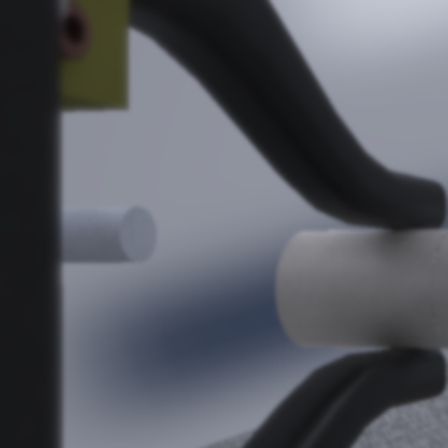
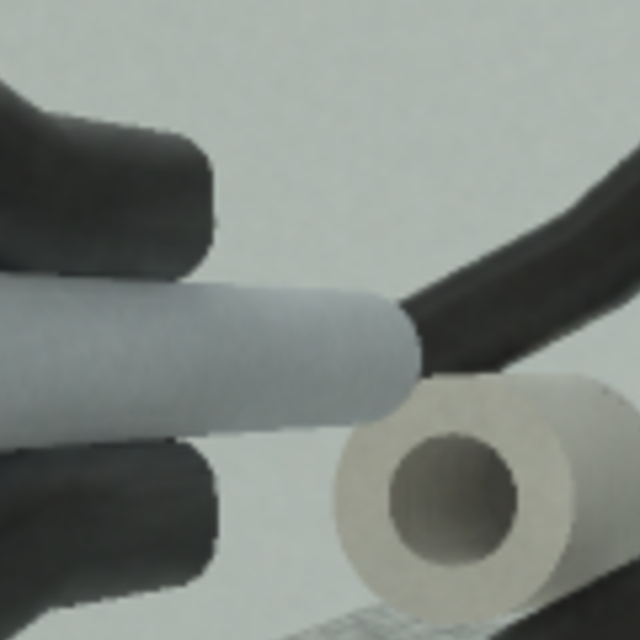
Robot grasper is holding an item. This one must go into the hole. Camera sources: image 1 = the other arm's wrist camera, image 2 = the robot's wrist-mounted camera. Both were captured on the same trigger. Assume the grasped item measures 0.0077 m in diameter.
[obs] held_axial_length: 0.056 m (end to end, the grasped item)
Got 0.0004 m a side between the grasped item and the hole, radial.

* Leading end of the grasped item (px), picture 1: [138, 234]
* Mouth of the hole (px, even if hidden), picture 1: [307, 289]
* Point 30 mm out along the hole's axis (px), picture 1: [117, 289]
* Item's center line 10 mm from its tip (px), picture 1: [76, 235]
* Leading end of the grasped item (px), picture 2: [356, 357]
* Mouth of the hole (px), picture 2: [452, 500]
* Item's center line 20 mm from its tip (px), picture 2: [227, 359]
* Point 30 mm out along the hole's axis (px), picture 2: [288, 525]
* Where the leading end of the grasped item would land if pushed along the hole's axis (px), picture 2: [471, 356]
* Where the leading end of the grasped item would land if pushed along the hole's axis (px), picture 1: [286, 232]
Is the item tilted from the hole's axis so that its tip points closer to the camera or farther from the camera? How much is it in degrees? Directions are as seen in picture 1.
0°
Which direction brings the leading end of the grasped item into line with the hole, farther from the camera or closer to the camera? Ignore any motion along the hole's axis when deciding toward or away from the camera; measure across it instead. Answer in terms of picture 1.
Farther
